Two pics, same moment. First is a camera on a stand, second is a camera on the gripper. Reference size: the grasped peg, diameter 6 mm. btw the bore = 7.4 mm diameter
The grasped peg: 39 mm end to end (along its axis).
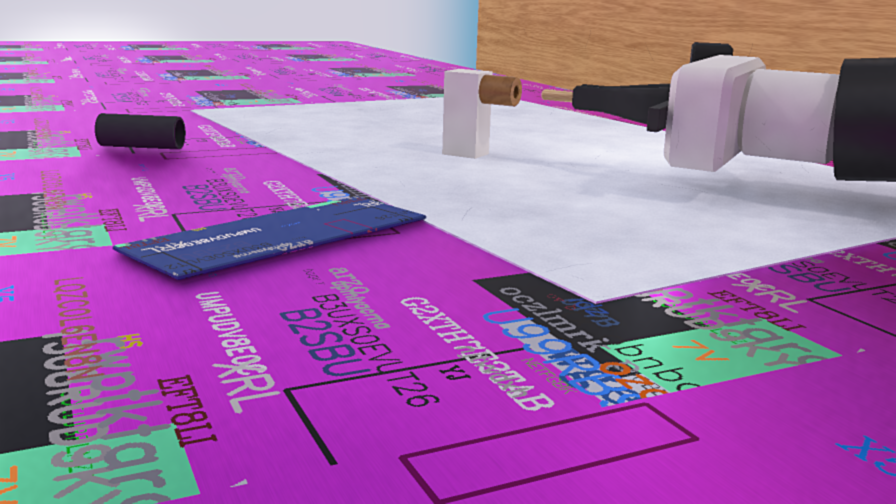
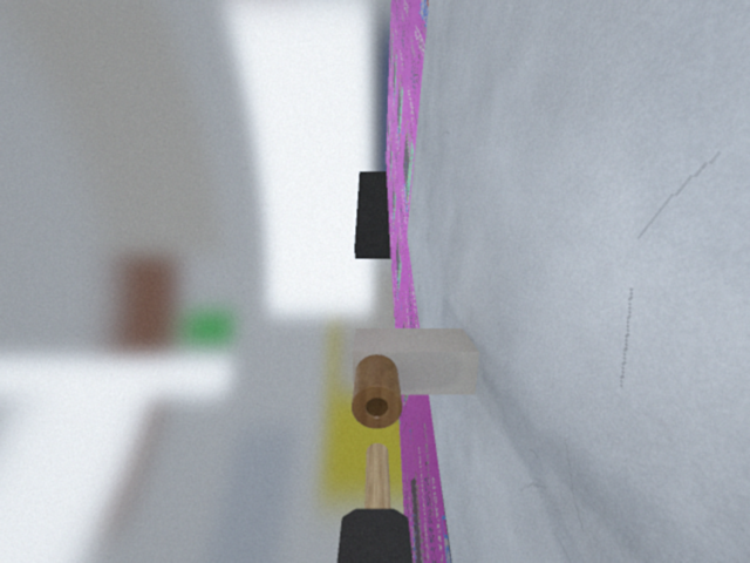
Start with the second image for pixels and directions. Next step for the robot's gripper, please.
It's lined up and straight, so guide it straight in.
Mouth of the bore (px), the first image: (516, 92)
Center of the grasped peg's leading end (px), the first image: (542, 94)
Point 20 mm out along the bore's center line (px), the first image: (547, 94)
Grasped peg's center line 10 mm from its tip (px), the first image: (558, 95)
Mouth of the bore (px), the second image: (377, 408)
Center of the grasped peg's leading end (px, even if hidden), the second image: (377, 449)
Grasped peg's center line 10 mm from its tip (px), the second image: (377, 482)
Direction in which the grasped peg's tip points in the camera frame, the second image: [0.00, -0.25, 0.97]
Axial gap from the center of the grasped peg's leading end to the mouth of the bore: 16.9 mm
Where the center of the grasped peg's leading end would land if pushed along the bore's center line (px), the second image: (376, 408)
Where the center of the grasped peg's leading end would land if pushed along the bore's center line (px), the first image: (516, 91)
